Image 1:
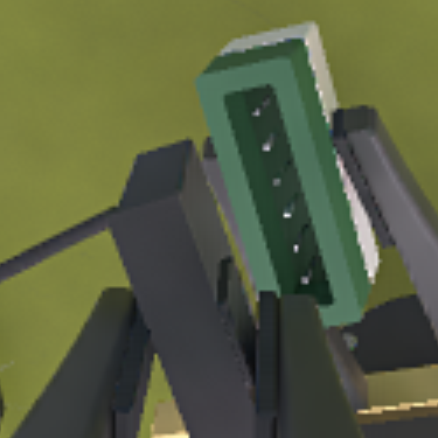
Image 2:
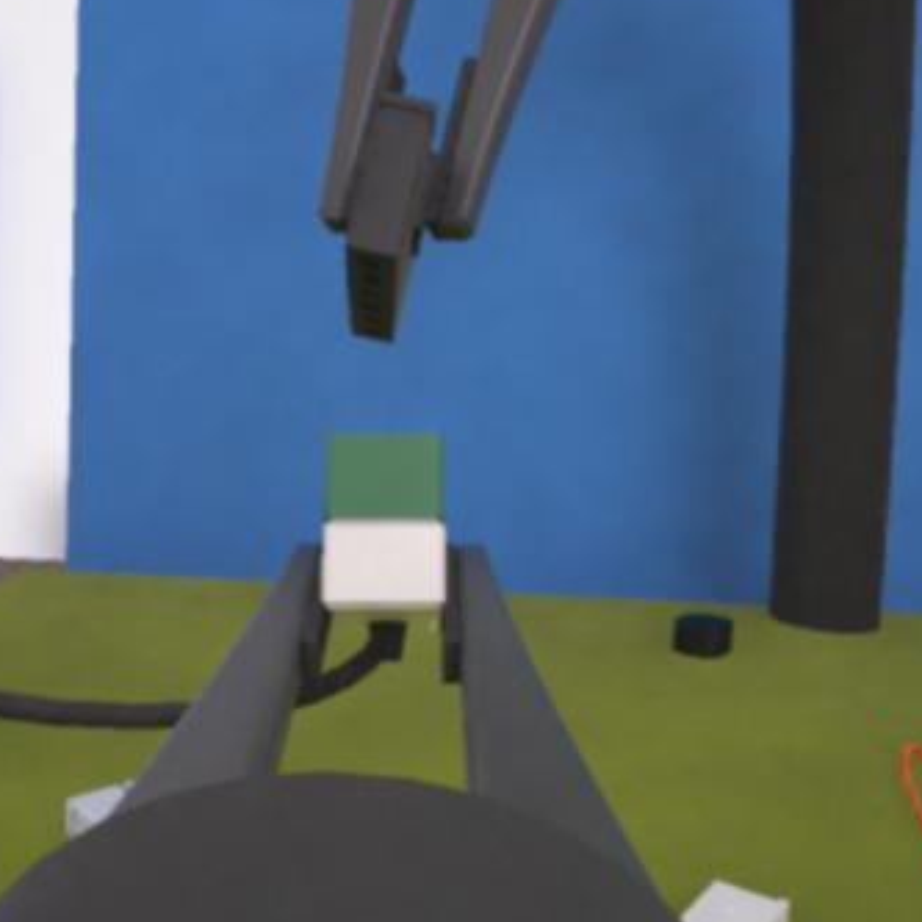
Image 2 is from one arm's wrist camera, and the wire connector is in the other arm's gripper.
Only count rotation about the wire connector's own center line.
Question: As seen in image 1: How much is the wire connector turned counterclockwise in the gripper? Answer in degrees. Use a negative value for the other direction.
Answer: 20
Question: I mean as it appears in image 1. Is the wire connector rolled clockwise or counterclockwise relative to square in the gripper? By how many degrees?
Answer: Counterclockwise, 20°
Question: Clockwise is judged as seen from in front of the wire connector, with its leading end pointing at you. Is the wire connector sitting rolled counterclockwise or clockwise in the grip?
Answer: Clockwise
